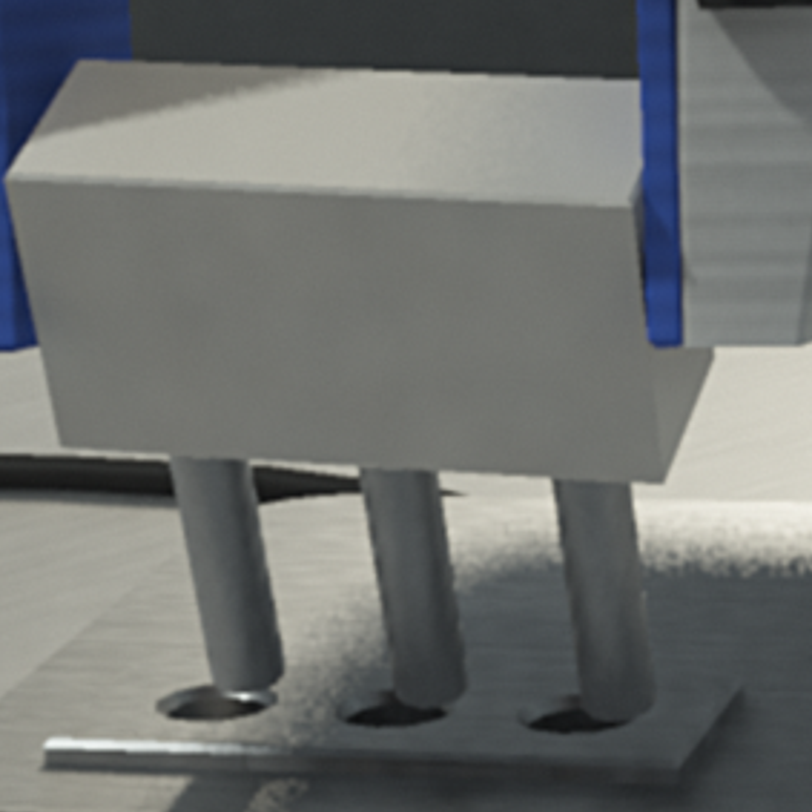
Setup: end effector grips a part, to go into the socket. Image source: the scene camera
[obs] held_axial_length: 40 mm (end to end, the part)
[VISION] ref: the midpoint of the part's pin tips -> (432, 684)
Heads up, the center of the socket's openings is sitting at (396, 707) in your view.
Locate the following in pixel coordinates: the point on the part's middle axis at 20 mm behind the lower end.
(390, 419)
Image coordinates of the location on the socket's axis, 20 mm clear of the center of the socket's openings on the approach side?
(373, 400)
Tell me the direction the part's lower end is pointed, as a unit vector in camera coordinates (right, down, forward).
[0.11, 0.78, 0.61]
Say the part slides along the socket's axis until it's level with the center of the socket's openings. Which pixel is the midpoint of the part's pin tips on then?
(435, 728)
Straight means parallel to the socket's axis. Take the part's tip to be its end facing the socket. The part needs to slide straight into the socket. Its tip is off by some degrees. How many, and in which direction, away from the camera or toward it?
20 degrees, away from the camera.
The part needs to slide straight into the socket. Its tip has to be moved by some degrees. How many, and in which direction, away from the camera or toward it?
20 degrees, toward the camera.
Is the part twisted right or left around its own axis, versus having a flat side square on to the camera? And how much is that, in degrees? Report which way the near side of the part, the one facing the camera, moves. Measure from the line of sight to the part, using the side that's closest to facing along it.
21° left
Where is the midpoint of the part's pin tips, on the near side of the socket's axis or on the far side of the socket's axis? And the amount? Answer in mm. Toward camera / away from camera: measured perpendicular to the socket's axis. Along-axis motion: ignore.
5 mm to the near side
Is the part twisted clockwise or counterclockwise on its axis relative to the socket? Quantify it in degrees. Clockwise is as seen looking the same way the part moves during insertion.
1° clockwise
